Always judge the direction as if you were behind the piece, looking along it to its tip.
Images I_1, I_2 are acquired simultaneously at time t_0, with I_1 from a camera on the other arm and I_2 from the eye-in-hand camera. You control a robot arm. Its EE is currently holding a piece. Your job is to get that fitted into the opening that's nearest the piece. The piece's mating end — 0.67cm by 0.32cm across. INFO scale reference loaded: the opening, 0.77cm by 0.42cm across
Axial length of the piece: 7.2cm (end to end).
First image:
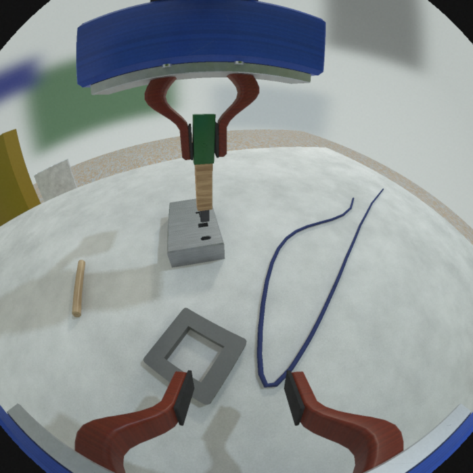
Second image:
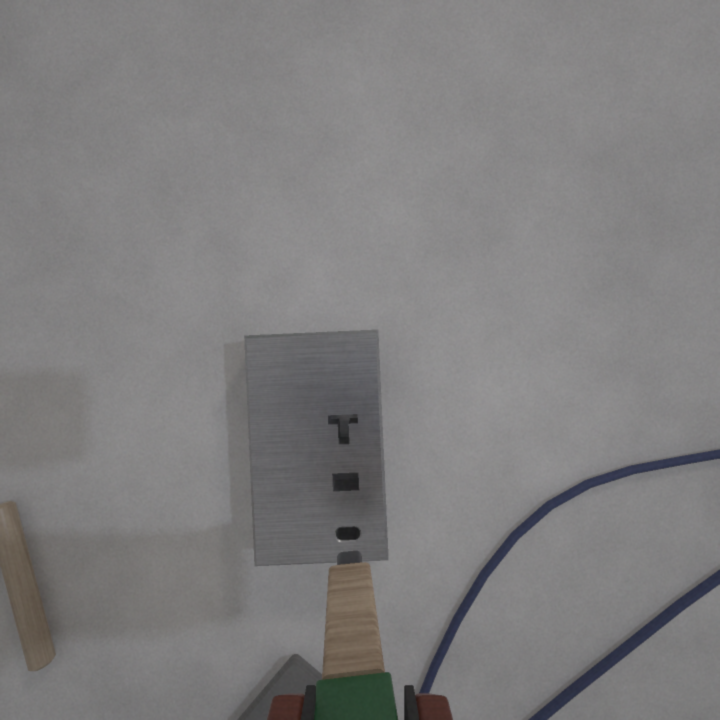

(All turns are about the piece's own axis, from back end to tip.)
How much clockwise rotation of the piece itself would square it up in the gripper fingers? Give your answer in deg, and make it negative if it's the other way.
4
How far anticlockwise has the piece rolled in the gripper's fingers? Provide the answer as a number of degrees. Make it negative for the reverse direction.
4
